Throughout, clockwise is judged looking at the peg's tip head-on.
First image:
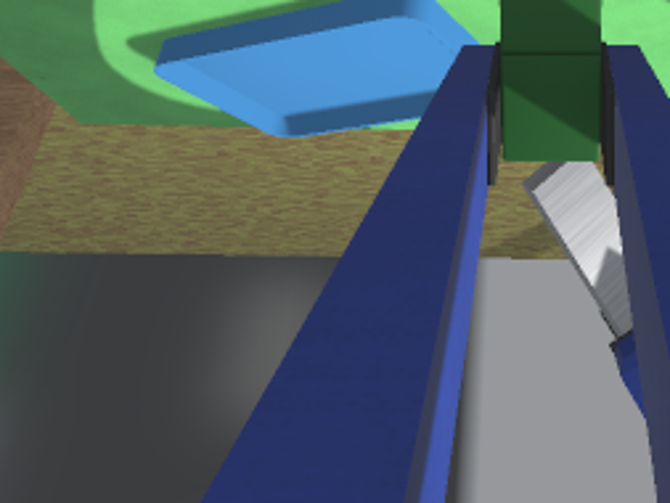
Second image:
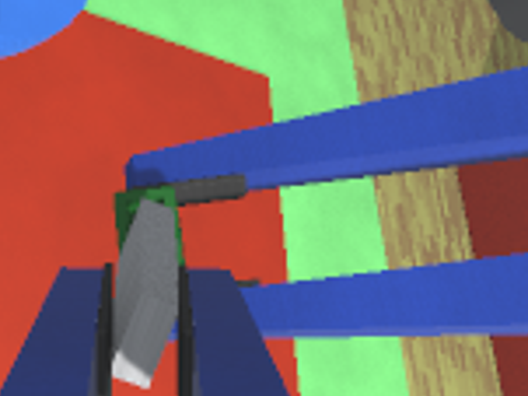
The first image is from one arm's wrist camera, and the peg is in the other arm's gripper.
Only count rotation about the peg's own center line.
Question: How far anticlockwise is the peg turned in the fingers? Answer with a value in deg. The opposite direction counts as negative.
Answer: 20
